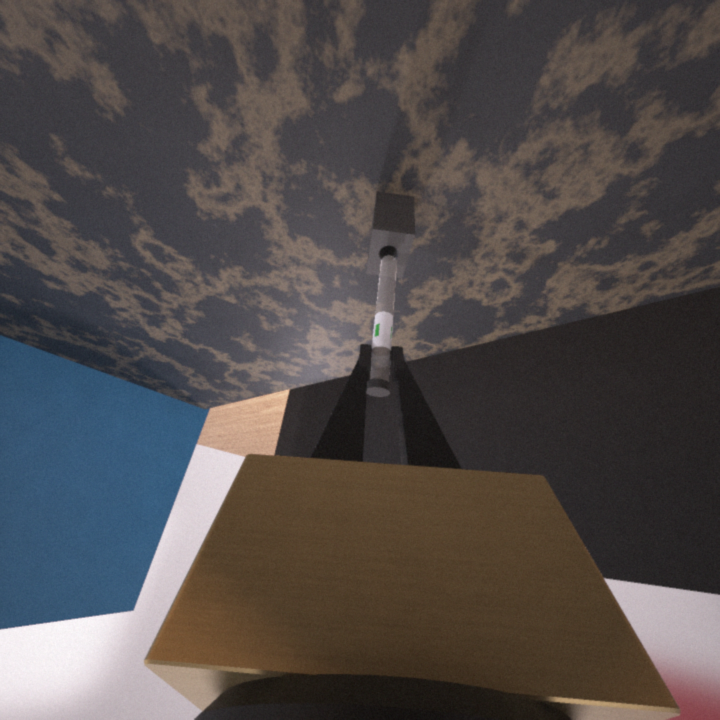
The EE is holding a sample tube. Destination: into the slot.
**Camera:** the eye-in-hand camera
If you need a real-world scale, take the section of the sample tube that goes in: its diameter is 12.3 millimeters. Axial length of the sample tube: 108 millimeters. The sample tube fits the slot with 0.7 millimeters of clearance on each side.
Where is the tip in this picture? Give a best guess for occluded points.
[389, 261]

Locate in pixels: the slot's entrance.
[388, 253]

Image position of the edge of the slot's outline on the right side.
[397, 254]

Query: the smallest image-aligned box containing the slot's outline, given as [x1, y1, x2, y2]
[379, 246, 397, 260]

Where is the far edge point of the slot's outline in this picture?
[388, 261]

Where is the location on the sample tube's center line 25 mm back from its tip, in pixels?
[386, 285]

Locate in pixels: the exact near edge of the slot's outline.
[388, 246]

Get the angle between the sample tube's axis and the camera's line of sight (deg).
42

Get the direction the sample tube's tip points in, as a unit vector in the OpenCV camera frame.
[0.11, -0.88, 0.47]

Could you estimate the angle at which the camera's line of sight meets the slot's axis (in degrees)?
38

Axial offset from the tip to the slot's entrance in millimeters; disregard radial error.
7 mm

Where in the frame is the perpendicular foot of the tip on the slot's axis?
[388, 259]

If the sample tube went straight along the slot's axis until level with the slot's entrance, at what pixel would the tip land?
[389, 255]

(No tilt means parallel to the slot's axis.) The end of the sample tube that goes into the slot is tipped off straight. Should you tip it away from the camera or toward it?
away

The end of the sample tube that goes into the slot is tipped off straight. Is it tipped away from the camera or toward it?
toward

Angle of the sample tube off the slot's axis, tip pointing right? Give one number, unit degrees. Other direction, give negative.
+2

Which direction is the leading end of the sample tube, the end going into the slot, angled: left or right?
right

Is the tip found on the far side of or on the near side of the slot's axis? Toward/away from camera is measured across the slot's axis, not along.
Far side
